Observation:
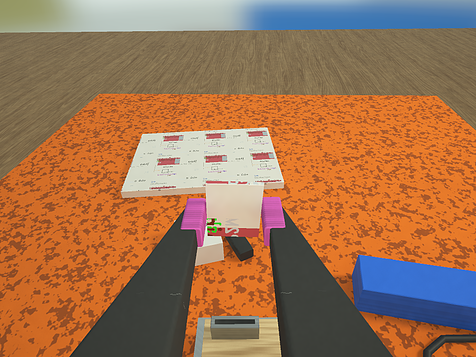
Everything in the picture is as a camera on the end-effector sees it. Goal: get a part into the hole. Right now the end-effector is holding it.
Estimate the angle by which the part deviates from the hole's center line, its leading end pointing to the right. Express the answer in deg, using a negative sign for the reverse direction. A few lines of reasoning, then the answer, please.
Leading end at (233, 235)
30 mm back along its center line: (234, 186)
If it were straight, that would be at (230, 185)
The difference has a component of 3.9 px to the right
At about 2.4 px/mm, that's 3.9 / 2.4 = 1.6 mm
Its back end leans asin(1.6 / 30) = 3° that way, so its leading end points to the left
Answer: -3
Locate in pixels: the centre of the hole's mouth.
(234, 321)
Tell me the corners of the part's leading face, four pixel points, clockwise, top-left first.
(207, 232), (258, 234), (258, 237), (207, 236)
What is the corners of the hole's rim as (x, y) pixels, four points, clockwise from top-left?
(214, 319), (254, 319), (255, 324), (214, 324)
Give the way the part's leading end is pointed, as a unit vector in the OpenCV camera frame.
[-0.03, 0.79, 0.62]
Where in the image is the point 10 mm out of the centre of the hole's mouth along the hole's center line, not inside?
(234, 312)
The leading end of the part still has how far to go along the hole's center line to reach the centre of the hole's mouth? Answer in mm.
76.4 mm
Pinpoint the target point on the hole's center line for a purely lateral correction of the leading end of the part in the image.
(229, 236)
